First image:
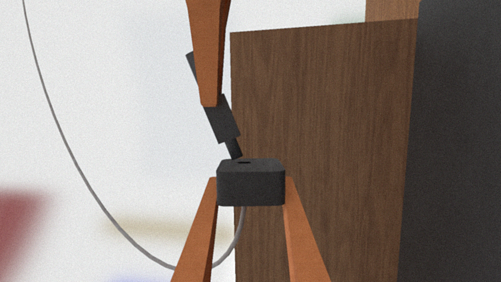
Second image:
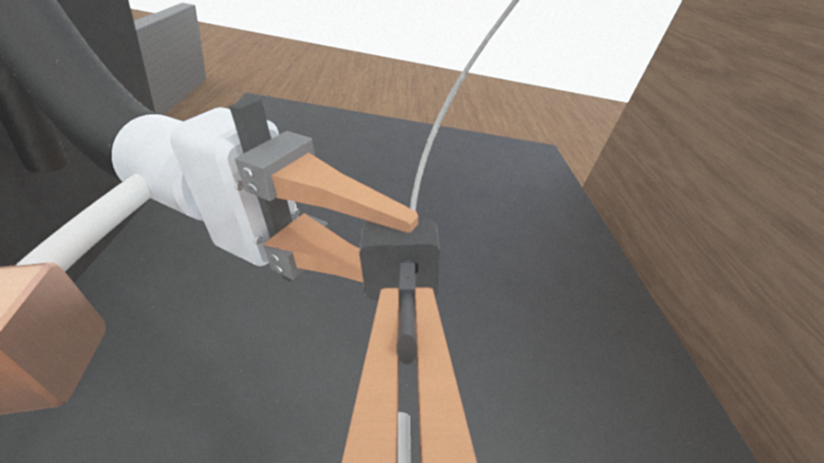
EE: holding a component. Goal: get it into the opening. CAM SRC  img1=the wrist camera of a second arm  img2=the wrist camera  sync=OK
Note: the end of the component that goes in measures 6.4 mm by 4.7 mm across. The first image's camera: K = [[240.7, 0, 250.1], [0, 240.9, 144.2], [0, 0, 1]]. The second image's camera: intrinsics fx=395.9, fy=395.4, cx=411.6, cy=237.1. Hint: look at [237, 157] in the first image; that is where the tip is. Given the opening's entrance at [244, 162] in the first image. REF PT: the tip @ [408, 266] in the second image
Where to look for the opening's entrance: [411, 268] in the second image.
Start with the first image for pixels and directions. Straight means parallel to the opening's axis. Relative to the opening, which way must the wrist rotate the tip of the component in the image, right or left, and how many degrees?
Left, 21 degrees
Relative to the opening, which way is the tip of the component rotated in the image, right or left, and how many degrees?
Right, 21 degrees
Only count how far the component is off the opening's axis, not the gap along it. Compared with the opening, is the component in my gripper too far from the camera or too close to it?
It's too close to the camera.
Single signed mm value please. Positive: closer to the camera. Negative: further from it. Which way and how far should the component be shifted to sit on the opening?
-1
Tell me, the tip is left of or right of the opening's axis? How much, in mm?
Left, 4 mm
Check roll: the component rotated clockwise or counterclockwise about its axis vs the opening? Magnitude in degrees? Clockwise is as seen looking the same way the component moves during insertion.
Clockwise, 2°
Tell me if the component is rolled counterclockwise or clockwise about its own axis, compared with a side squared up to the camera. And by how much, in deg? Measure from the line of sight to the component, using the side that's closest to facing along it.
Hard to tell from this view: somewhere between 40° clockwise and 2° clockwise. I'd look again from closer, or from another side.
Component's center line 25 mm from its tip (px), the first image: [218, 112]
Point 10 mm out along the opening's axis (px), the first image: [244, 143]
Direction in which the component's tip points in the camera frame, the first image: [0.37, 0.92, 0.13]
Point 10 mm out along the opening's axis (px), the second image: [411, 286]
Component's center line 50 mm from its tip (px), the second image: [406, 335]
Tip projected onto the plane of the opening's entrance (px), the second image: [407, 262]
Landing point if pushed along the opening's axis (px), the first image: [237, 163]
